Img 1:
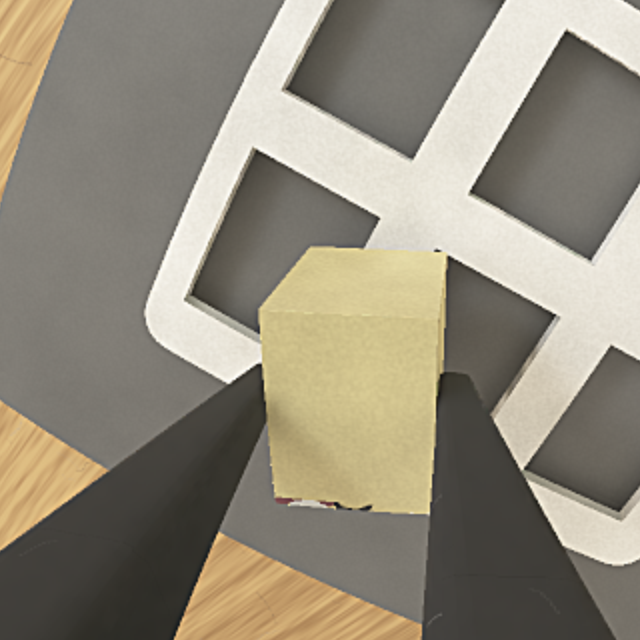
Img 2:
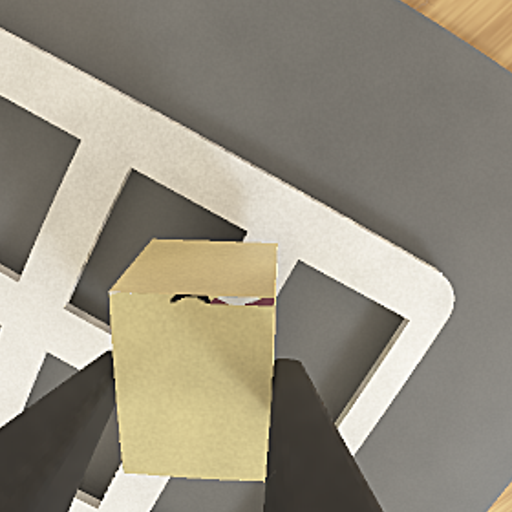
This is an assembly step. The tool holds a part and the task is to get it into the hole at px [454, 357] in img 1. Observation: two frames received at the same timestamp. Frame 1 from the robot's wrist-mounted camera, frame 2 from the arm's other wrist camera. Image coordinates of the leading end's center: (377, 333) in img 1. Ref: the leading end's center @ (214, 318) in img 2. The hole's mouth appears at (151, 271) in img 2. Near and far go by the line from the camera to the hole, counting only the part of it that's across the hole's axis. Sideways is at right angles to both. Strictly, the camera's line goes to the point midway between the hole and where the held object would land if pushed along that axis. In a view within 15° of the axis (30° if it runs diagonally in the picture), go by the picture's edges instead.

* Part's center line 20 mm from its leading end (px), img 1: (364, 374)
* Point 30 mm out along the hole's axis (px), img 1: (450, 424)
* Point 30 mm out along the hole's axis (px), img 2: (120, 316)
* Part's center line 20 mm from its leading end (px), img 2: (203, 354)
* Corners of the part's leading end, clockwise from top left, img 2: (152, 238), (277, 243), (273, 391), (157, 386)
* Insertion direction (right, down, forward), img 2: [-0.04, -0.26, 0.96]
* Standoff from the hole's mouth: 7.7 mm
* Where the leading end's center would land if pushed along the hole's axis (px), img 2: (217, 307)
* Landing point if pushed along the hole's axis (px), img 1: (382, 319)

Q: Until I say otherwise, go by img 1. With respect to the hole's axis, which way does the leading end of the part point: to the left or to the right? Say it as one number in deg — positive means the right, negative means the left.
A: 0

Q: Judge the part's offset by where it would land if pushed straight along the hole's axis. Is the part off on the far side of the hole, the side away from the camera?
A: No

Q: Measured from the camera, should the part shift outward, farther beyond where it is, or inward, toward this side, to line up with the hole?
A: Outward

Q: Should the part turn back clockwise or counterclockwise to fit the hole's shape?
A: clockwise

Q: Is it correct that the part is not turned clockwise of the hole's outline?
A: Yes

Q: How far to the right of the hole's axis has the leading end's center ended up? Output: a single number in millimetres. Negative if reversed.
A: -17.0
